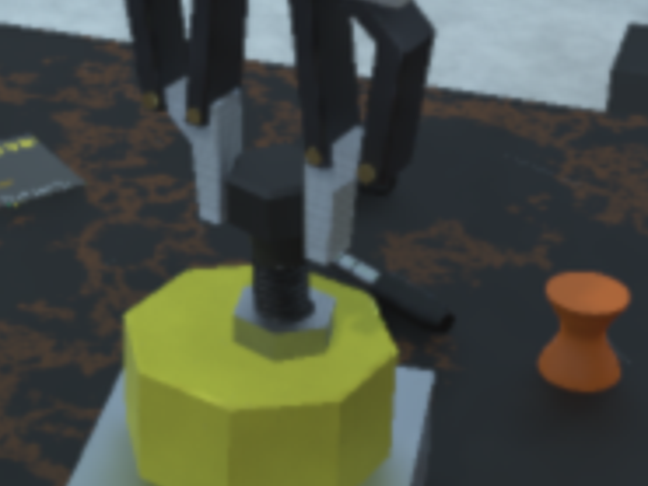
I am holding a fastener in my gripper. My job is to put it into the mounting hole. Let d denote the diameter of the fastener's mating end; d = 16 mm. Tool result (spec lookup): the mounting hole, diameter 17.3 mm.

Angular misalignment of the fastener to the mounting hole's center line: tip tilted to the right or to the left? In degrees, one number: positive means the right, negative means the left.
3
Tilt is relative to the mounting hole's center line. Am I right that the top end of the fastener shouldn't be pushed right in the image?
No
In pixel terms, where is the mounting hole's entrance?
[284, 306]
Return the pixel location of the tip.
[281, 306]
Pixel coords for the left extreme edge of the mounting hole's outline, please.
[253, 305]
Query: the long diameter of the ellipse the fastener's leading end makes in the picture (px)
53
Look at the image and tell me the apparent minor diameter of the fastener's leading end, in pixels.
30
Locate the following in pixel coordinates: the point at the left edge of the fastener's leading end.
[255, 306]
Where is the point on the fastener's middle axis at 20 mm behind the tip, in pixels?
[280, 246]
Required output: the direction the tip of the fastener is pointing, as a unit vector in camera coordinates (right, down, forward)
[0.08, 0.87, 0.49]
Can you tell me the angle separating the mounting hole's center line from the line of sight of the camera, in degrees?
58
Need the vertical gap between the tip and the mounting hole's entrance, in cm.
0.1
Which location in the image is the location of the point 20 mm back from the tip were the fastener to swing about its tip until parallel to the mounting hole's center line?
[283, 243]
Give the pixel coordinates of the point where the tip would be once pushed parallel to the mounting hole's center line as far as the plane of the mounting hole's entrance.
[281, 308]
